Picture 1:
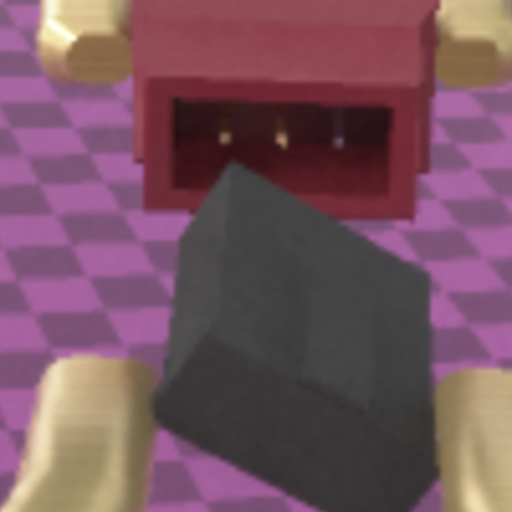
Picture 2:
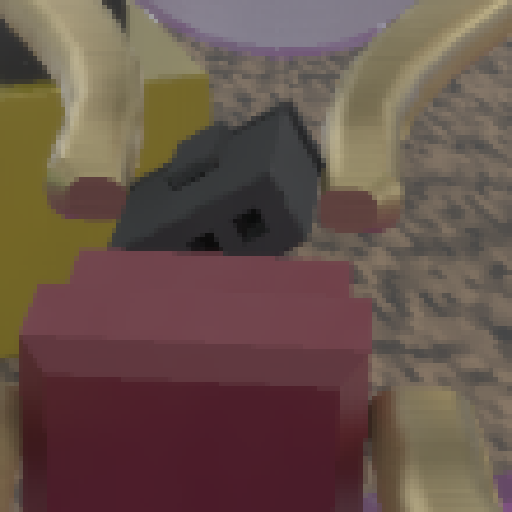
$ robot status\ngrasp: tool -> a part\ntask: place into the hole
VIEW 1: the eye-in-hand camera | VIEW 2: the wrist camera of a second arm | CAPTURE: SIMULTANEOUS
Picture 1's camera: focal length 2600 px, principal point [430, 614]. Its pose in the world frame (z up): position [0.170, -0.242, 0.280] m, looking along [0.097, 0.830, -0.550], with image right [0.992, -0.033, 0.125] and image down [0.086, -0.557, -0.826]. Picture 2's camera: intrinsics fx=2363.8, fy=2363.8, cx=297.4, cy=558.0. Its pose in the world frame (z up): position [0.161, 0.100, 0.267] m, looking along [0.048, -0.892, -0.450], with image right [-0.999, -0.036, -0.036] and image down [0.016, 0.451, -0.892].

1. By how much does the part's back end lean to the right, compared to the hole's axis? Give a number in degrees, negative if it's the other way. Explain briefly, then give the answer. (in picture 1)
Leading end at [305, 253]
20 mm back along its center line: [298, 412]
If it were straight, that would be at [303, 398]
The difference has a component of 4.2 px to the left
At about 16.37 px/mm, that's 4.2 / 16.37 = 0.3 mm
Its back end leans asin(0.3 / 20) = 1° that way, so its leading end points to the right
So: -1

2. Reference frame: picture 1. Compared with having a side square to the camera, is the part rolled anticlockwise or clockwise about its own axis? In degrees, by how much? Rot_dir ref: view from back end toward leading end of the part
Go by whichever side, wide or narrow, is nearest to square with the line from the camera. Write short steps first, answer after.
Across its leading end, its midline runs from [206, 196] to [402, 308]
Square to the camera, that would run from [189, 247] to [421, 258]
So it's rolled about 30° clockwise
So: 30° clockwise

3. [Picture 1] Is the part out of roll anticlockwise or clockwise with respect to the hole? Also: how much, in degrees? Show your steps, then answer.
Across its leading end, its midline runs from [206, 196] to [402, 308]
Matched to the hole, that would run from [189, 248] to [421, 257]
So it's rolled about 31° clockwise
So: 31° clockwise

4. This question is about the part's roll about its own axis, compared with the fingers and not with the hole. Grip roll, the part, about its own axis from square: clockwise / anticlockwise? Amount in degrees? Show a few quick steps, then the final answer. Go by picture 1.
Across its leading end, its midline runs from [206, 196] to [402, 308]
Square in the fingers, that would run from [189, 248] to [421, 257]
So it's rolled about 31° clockwise
So: 31° clockwise

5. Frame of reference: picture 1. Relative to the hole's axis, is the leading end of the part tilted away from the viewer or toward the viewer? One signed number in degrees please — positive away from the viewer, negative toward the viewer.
-3

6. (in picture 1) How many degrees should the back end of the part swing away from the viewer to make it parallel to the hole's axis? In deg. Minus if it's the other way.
-3
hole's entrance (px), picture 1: [281, 148]
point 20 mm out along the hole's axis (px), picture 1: [276, 272]
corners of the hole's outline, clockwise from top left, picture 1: [170, 98], [394, 106], [389, 197], [170, 190]
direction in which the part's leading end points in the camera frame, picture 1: [-0.02, -0.60, 0.80]
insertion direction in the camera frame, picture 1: [-0.03, -0.56, 0.83]
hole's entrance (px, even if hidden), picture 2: [215, 323]
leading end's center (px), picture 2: [205, 248]
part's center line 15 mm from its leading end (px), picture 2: [219, 200]
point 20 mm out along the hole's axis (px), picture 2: [231, 236]
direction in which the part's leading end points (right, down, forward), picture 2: [-0.05, 0.40, -0.91]
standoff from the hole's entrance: 16.8 mm
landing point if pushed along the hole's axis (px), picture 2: [190, 323]
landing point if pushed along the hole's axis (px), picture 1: [307, 150]
